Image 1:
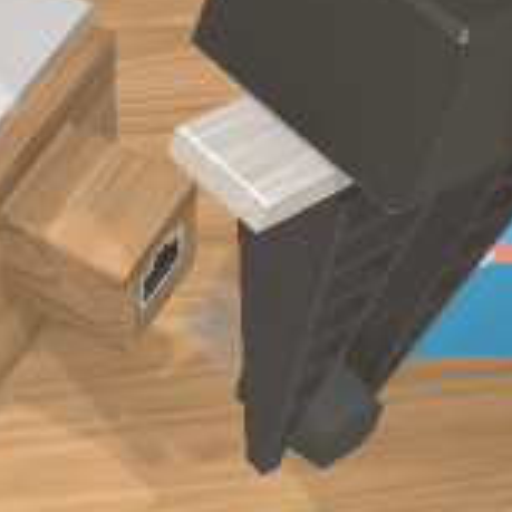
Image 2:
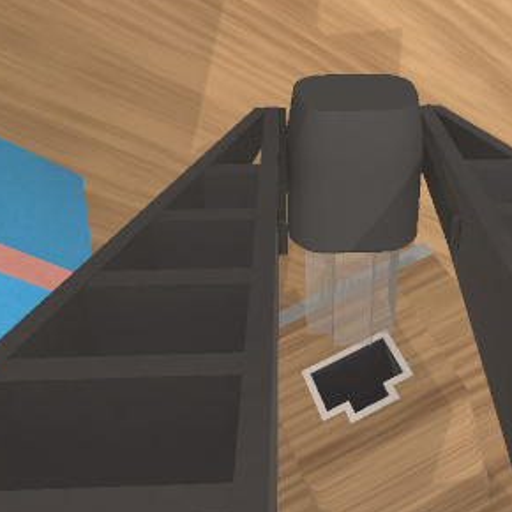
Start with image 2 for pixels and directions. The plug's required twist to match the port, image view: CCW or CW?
CCW
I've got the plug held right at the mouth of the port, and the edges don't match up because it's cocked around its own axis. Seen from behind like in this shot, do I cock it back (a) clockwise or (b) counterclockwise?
b
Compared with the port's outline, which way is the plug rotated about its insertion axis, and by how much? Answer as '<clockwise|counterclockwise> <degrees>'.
clockwise 18
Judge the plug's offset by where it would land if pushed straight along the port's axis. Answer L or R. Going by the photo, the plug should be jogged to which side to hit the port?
L
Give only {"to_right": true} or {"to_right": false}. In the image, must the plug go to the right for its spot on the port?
{"to_right": false}
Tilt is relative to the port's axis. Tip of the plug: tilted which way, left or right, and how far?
16° to the left
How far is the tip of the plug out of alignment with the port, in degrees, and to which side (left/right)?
16 degrees, left
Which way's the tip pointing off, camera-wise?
Toward the camera.
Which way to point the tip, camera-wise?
Away from the camera.
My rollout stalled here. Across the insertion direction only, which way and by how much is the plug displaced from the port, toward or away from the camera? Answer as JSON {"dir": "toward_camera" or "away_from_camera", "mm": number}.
{"dir": "away_from_camera", "mm": 1}
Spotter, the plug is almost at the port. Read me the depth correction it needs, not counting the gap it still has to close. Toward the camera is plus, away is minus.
+1 mm
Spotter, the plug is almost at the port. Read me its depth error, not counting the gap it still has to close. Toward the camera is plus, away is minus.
-1 mm
